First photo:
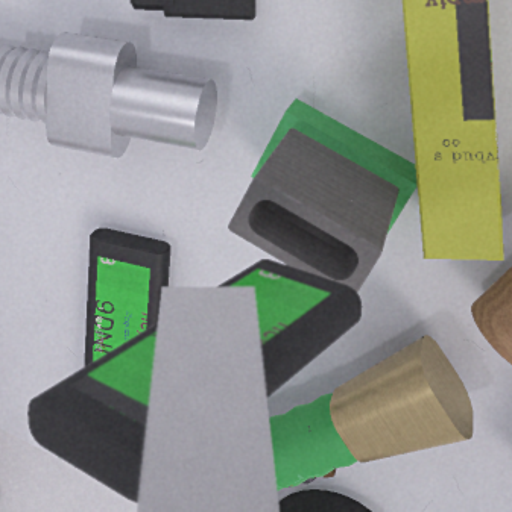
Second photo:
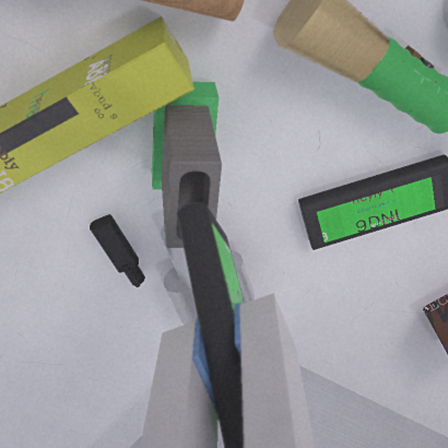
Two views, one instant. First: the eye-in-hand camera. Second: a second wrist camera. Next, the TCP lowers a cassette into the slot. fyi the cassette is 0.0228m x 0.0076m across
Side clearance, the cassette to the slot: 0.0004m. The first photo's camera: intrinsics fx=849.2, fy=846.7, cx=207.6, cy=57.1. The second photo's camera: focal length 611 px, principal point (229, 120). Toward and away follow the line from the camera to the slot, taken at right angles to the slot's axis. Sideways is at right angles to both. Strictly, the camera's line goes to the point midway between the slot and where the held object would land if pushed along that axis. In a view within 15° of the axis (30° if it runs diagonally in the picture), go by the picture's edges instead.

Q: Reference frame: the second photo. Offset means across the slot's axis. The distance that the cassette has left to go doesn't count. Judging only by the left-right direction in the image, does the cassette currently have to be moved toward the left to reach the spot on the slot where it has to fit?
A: Yes
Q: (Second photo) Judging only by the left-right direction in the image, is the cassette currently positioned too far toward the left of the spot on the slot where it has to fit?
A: No
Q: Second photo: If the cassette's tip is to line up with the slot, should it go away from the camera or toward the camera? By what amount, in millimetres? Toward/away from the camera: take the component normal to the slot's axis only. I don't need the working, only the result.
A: away, 4.6 mm
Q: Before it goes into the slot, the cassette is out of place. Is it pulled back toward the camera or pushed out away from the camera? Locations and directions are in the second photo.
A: Pulled back
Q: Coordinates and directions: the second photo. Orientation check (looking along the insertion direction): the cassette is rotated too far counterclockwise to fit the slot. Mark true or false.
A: True
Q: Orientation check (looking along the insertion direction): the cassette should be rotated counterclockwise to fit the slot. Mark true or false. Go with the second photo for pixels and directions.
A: False
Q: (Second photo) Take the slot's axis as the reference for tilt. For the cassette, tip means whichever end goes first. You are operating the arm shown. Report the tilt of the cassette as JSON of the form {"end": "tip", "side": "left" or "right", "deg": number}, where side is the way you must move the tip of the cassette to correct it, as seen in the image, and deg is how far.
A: {"end": "tip", "side": "right", "deg": 4}
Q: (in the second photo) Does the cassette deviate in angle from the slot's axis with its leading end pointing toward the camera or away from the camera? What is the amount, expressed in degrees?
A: toward, 20°
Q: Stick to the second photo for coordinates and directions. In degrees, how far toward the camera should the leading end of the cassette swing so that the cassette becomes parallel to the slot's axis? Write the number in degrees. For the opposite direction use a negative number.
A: -20
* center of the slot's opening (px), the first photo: (302, 240)
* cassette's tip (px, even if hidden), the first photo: (307, 290)
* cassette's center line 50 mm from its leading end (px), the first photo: (116, 425)
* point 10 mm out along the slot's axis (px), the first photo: (291, 262)
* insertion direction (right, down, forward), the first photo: [0.31, -0.22, 0.92]
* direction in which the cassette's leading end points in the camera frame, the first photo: [0.62, -0.17, 0.77]
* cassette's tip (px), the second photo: (202, 225)
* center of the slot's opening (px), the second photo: (193, 207)
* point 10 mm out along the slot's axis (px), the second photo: (196, 230)
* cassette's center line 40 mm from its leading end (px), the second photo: (240, 387)
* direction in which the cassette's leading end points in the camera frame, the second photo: [-0.23, -0.73, 0.65]
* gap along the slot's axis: 14.1 mm
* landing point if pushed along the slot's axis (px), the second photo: (197, 192)
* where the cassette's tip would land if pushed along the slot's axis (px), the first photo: (321, 256)
